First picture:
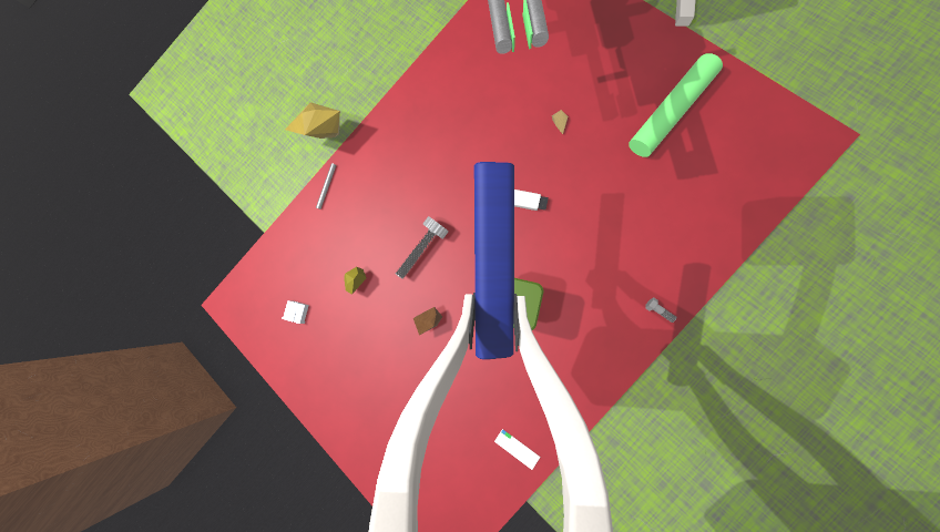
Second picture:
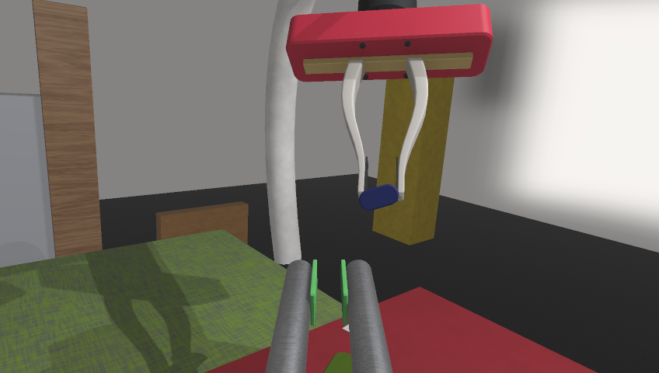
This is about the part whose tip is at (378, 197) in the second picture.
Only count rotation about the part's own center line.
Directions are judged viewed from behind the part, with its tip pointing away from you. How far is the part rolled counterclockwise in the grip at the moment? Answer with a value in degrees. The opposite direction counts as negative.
-17.4

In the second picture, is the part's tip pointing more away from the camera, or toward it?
Toward

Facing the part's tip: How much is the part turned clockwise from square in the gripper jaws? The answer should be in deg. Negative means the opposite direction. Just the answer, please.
-17.4

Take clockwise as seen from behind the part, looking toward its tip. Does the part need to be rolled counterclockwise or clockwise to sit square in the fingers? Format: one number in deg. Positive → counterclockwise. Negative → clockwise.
17.4

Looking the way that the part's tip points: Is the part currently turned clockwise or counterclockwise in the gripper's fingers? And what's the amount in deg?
Clockwise, 17.4 degrees
